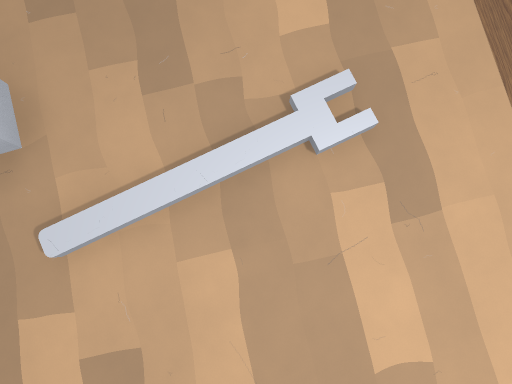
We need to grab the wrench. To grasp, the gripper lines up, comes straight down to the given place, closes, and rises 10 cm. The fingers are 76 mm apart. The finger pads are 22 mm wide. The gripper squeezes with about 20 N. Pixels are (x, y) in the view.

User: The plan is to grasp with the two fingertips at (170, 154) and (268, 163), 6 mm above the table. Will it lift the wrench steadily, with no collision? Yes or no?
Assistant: No
